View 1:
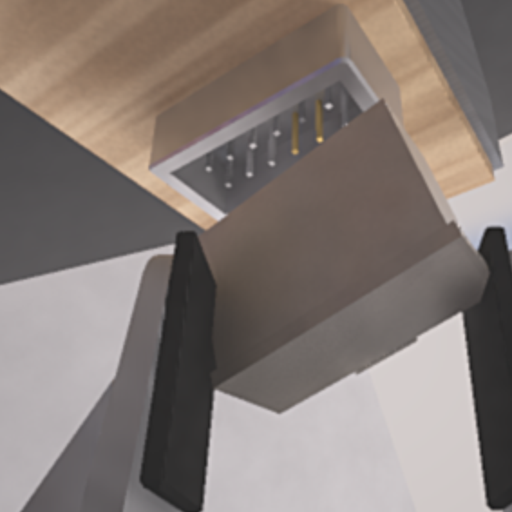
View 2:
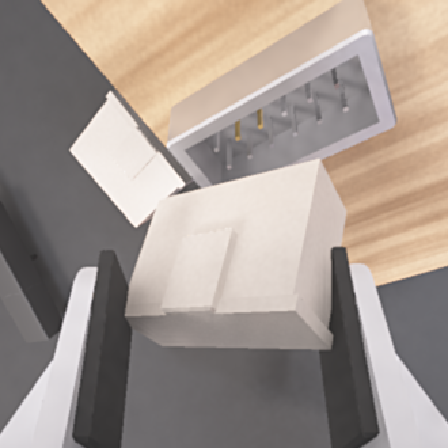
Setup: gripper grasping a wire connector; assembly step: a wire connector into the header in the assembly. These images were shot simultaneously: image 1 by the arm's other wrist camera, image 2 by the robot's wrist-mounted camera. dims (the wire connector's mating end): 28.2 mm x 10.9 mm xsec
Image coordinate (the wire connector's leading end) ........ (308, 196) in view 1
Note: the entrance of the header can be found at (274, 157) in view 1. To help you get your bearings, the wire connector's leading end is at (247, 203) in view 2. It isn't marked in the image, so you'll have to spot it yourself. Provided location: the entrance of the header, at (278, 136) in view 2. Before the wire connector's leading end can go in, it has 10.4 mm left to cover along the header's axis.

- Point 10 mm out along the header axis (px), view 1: (272, 215)
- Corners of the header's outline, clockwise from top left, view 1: (169, 173), (339, 80), (385, 140), (224, 214)
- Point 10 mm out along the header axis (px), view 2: (282, 180)

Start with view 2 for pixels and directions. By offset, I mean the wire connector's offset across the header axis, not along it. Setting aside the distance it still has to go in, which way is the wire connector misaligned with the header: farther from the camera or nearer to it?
Farther

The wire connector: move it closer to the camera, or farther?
Closer
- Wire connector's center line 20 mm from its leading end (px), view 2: (217, 318)
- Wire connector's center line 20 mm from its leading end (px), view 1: (351, 323)
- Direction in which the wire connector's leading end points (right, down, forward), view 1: [-0.26, -0.81, 0.53]

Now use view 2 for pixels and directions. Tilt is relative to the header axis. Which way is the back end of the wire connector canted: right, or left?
It's canted left.

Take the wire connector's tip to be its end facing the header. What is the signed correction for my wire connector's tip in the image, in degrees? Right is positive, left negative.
-13.9°
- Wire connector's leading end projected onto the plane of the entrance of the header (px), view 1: (308, 133)

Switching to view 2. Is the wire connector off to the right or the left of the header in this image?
The left

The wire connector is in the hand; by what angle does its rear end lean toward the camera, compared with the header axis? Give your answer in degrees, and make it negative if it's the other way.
-6.6

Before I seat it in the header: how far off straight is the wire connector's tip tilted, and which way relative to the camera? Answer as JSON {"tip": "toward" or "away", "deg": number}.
{"tip": "toward", "deg": 6.6}
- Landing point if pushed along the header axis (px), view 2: (246, 158)

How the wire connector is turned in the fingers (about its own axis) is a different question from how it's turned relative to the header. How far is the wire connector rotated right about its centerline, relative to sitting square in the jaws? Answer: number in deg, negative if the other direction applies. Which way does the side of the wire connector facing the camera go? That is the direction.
-32.7
